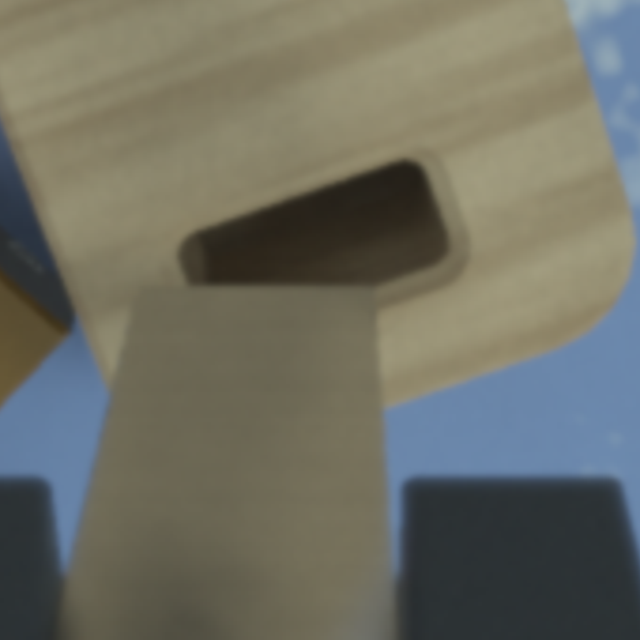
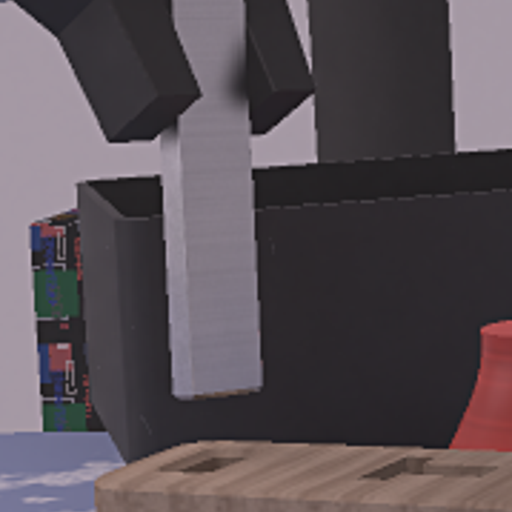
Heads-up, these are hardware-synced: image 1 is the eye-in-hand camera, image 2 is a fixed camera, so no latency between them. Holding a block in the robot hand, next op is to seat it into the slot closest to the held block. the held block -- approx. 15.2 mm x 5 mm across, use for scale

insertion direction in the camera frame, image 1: [-0.05, -0.27, 0.96]
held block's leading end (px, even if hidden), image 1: (255, 319)

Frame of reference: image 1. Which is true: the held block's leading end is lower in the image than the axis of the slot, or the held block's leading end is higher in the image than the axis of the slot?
lower

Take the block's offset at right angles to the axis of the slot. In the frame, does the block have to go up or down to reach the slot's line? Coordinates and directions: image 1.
It has to go up in the frame.
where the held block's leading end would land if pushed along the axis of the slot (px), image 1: (251, 282)
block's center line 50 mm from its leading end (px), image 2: (202, 83)
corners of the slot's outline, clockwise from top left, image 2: (160, 469), (214, 448), (258, 450), (204, 471)
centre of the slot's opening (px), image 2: (209, 460)

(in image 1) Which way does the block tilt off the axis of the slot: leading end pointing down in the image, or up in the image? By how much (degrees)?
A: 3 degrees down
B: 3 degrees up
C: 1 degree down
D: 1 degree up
B

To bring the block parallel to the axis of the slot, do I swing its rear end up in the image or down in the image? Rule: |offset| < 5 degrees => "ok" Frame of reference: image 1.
ok

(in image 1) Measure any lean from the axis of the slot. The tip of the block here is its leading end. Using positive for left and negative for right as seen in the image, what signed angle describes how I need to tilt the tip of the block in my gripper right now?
3°

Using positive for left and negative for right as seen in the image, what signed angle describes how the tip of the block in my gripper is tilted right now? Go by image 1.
-3°
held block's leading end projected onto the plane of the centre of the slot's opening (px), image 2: (221, 454)
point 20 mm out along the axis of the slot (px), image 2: (203, 337)
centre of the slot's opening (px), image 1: (315, 253)
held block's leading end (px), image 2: (218, 395)
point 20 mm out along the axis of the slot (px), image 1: (332, 331)

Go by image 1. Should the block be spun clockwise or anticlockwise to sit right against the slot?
anticlockwise

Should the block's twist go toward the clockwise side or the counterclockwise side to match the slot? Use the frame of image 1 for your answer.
counterclockwise
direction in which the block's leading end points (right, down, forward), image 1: [0.00, -0.32, 0.95]
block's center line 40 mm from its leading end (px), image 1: (234, 580)
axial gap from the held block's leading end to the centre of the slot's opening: 0.98 cm

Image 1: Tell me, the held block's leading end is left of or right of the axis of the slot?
left

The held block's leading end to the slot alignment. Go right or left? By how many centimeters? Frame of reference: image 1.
right, 0.43 cm
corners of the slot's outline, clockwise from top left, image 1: (169, 244), (422, 155), (459, 263), (210, 350)

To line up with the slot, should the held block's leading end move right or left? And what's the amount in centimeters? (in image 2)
left, 0.19 cm

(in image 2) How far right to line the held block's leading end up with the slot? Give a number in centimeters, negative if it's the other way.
-0.19
